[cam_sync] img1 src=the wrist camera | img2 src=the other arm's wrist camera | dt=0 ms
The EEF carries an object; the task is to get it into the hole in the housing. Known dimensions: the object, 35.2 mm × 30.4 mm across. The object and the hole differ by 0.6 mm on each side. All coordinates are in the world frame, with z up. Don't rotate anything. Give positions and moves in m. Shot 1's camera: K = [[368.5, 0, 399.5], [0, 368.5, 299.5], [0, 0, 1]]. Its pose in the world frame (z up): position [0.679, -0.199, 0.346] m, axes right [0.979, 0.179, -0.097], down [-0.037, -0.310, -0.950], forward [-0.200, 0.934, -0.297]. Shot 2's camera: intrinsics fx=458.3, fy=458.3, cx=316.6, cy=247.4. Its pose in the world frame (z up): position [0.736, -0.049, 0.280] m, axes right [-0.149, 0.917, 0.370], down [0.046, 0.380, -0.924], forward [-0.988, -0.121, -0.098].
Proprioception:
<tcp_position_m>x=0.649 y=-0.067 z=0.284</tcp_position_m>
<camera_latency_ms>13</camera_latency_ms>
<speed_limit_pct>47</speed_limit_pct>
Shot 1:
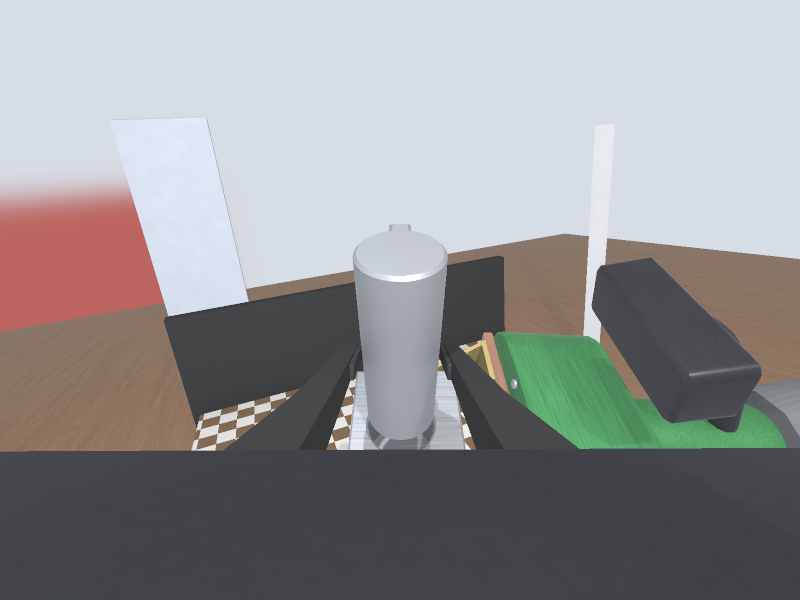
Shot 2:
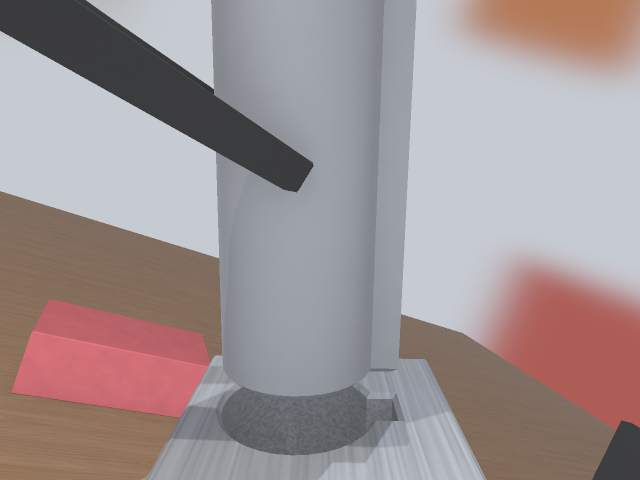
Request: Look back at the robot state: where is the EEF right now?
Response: x=0.649 y=-0.067 z=0.284
